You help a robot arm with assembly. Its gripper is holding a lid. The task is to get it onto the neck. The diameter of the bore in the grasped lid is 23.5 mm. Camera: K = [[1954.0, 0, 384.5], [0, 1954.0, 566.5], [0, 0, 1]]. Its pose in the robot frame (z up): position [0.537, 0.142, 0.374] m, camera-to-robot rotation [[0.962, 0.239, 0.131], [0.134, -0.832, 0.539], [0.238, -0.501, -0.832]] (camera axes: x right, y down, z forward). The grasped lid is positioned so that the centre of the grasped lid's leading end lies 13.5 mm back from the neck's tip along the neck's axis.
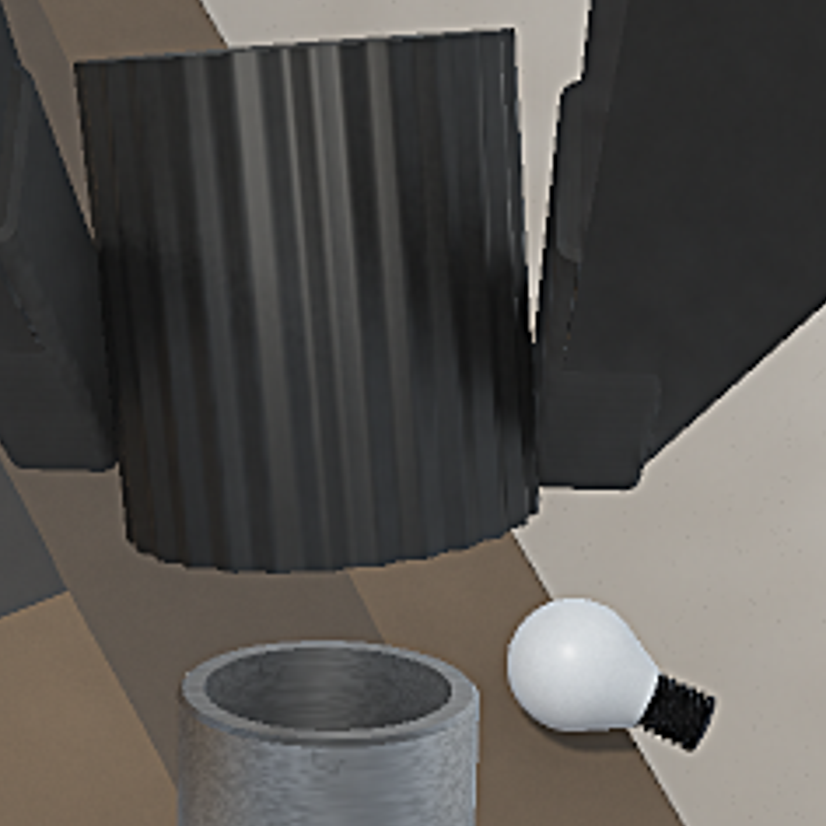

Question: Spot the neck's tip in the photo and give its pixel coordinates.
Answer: [328, 686]
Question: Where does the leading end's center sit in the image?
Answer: [333, 515]
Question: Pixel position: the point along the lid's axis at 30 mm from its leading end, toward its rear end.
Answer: [296, 65]
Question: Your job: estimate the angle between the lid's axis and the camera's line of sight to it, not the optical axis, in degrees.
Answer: 76°
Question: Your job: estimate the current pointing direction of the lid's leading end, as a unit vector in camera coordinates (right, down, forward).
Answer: [0.07, 0.96, 0.27]
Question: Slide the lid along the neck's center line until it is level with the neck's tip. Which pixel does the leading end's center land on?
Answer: [330, 700]
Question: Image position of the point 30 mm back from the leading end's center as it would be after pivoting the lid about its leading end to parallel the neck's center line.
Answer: [342, 64]
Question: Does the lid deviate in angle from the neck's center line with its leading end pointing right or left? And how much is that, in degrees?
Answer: Right, 6°
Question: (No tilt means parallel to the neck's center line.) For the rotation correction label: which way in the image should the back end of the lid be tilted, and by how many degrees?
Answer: Right, 6°
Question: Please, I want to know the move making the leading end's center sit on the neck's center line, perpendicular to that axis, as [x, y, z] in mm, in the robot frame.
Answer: [0.0, 2.2, -2.0]
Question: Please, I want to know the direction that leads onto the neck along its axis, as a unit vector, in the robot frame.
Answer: [0.24, -0.65, -0.72]
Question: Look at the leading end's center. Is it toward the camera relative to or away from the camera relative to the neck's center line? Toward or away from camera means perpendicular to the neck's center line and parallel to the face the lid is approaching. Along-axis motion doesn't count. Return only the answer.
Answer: Toward
